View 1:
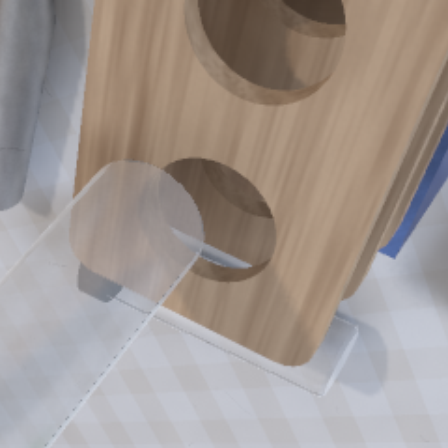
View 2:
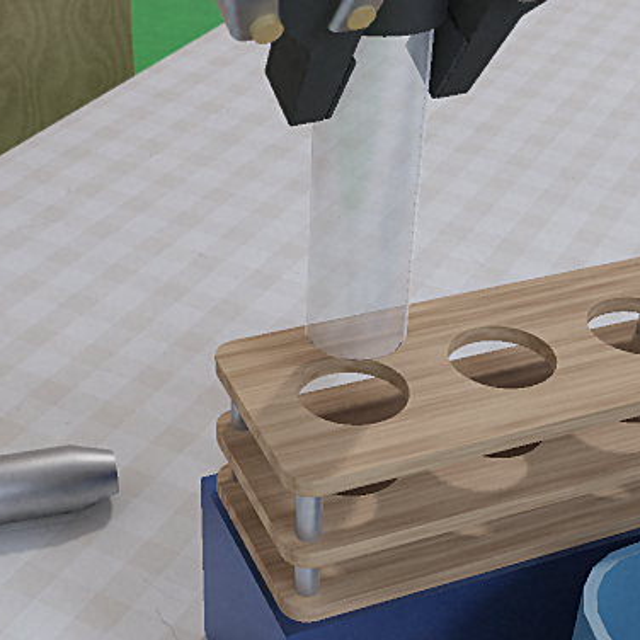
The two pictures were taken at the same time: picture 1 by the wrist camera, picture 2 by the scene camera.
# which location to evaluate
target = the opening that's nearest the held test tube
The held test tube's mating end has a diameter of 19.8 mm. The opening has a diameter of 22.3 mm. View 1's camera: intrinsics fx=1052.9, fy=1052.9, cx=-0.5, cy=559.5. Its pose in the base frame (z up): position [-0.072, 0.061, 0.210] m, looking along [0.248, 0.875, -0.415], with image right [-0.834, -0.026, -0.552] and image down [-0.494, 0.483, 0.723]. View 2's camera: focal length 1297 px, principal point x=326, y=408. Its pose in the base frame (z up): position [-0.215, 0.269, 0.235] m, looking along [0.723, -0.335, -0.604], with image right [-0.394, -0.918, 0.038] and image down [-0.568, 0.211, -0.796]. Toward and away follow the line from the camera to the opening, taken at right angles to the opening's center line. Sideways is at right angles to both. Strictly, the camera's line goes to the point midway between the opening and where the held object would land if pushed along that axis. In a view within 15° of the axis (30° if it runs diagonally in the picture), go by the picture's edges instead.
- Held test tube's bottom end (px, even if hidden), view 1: x=148, y=215
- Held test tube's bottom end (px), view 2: x=355, y=334
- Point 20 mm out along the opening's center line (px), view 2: x=358, y=303
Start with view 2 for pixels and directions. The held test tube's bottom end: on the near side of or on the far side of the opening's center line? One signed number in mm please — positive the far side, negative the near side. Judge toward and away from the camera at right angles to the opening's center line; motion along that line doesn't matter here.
8.0
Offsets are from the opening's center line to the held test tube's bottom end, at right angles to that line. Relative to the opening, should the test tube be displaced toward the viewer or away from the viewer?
Toward the viewer
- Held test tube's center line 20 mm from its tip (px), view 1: x=79, y=297
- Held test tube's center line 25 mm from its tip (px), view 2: x=362, y=222
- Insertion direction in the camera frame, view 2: [-0.04, 0.80, 0.60]
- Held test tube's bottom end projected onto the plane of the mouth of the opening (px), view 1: x=172, y=186
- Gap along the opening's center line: 7.6 mm
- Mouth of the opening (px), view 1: x=209, y=222
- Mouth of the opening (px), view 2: x=352, y=390
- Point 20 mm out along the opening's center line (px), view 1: x=146, y=302
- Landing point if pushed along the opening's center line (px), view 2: x=353, y=366
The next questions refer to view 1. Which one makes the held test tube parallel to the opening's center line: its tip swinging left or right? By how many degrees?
0°
